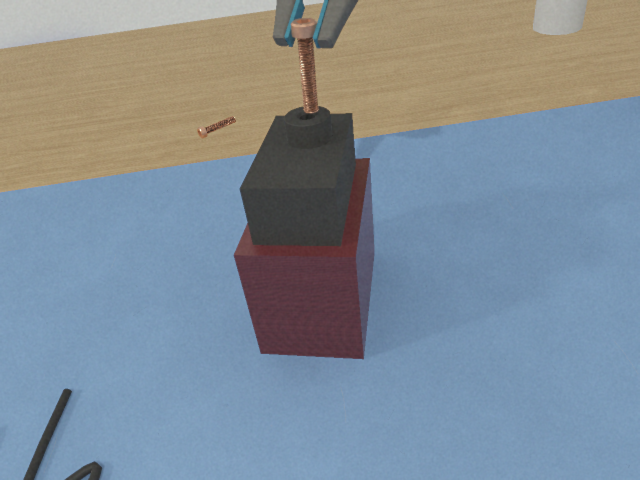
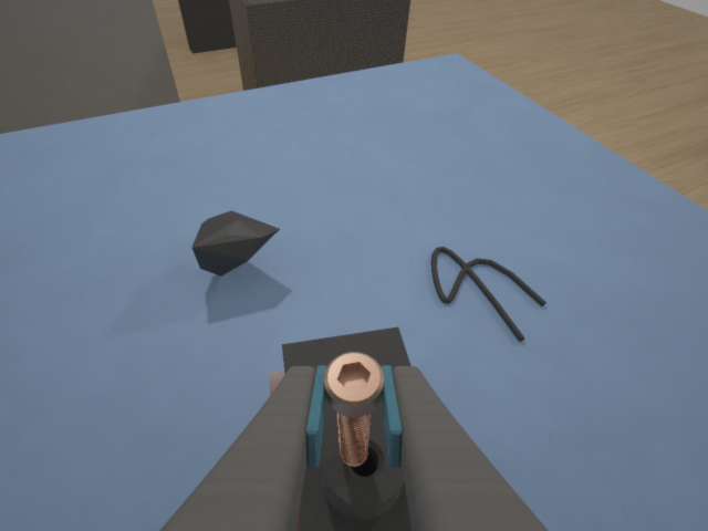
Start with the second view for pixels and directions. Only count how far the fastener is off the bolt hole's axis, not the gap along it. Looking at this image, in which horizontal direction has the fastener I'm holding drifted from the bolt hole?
To the left.
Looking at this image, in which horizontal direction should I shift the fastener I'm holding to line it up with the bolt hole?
To the right.
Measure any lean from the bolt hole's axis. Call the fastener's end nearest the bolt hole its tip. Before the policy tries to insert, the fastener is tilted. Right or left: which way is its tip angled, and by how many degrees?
Right, 2 degrees
